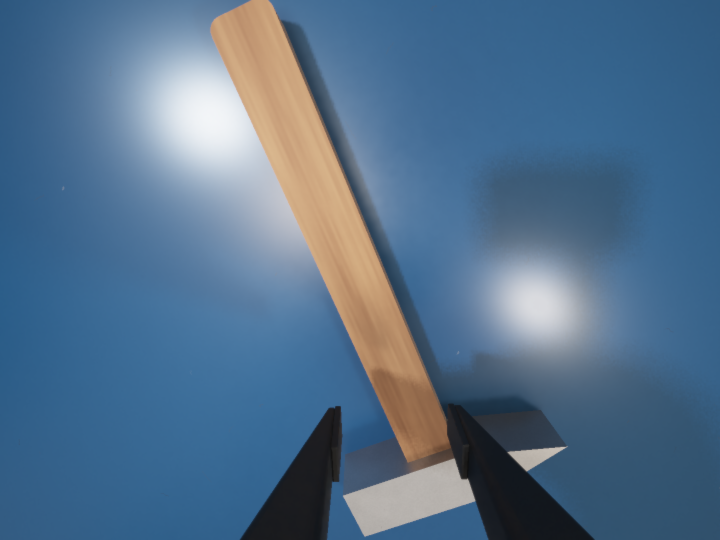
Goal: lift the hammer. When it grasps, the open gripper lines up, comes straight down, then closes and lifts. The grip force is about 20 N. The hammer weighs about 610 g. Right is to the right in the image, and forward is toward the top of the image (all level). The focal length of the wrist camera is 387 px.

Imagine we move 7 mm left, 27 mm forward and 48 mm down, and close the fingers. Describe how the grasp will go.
It swings in the fingers, since they grip too far from its center of mass.

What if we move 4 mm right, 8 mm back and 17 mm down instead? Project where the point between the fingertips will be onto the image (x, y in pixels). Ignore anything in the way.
(399, 410)

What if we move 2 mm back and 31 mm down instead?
(388, 378)

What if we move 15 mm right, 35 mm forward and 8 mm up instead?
(444, 342)

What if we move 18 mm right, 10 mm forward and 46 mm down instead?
(424, 339)
